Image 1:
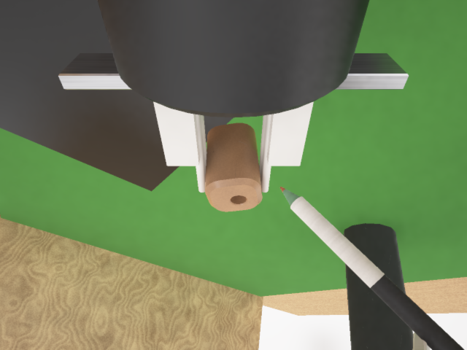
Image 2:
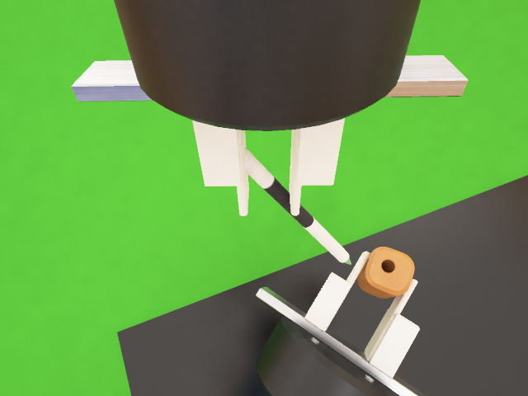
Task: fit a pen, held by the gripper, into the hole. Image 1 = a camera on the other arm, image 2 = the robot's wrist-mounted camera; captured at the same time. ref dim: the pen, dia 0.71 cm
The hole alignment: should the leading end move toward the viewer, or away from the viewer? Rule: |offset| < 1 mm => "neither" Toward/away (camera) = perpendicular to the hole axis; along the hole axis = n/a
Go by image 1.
Away

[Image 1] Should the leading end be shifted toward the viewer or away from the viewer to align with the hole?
Away

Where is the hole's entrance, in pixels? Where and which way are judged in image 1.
[238, 200]

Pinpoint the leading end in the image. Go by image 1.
[280, 187]

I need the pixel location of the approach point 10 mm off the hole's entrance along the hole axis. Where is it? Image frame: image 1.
[239, 219]

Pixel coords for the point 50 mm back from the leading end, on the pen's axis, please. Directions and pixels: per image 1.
[373, 277]

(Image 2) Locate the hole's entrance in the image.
[388, 266]

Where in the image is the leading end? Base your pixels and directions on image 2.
[351, 264]

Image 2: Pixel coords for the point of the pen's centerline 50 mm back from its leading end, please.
[309, 222]

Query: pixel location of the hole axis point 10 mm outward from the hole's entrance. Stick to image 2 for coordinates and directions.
[392, 263]

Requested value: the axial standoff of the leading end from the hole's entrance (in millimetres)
0 mm

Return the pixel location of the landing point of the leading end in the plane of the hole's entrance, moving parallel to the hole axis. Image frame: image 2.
[350, 264]

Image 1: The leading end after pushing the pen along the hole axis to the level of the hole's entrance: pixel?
[280, 186]

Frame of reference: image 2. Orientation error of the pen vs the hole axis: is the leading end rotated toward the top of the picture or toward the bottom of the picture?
Down

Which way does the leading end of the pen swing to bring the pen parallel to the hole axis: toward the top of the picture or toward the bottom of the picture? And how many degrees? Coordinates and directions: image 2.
Up, 18°
